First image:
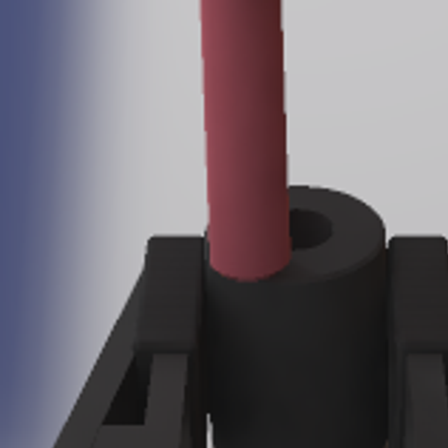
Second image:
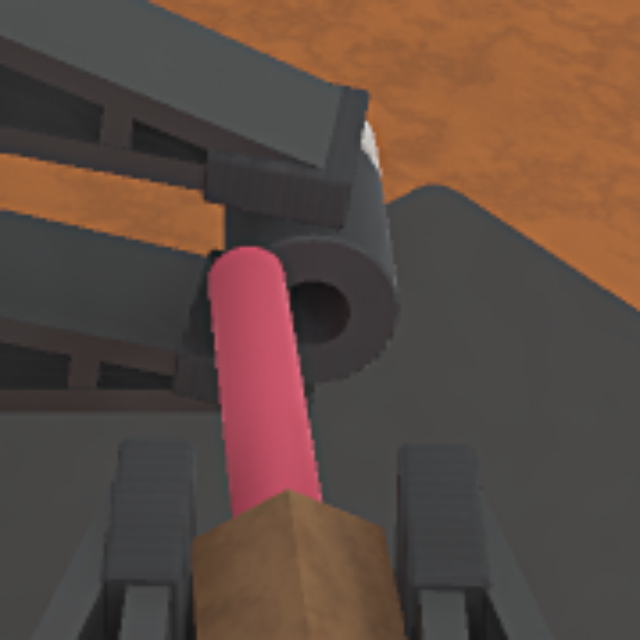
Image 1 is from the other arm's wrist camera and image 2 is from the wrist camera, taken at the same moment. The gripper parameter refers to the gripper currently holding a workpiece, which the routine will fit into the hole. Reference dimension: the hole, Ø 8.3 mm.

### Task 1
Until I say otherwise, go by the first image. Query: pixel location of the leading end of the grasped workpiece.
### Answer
x=250, y=264
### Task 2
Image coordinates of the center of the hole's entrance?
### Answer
x=294, y=229
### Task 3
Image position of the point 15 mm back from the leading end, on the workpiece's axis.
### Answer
x=245, y=118
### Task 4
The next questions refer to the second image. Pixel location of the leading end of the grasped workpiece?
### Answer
x=245, y=275
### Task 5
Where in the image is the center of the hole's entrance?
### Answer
x=312, y=313
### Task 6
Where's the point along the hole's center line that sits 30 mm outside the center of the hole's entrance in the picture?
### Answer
x=326, y=511
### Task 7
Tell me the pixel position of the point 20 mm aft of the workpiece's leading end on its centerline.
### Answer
x=262, y=398
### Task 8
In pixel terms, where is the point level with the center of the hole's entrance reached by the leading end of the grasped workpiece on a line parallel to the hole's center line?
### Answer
x=245, y=271
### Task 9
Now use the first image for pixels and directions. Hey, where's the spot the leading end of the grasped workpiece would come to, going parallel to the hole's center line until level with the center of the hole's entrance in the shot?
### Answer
x=250, y=271
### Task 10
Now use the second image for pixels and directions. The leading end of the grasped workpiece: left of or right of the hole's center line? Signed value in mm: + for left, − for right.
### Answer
7.0
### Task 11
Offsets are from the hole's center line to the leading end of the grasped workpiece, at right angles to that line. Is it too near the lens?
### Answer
Yes
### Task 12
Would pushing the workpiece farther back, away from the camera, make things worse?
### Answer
No
